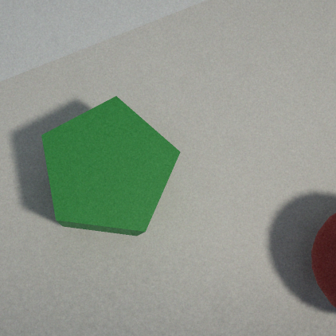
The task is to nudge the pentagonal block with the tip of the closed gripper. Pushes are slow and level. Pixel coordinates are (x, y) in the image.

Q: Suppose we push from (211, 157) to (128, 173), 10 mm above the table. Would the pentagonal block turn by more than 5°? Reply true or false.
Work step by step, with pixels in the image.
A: In the image, it goes mostly left.
The center of mass is at (106, 173).
The push's line passes through the center of mass.
Pushing left, through the center of mass, slides it with almost no turn.
Answer: false
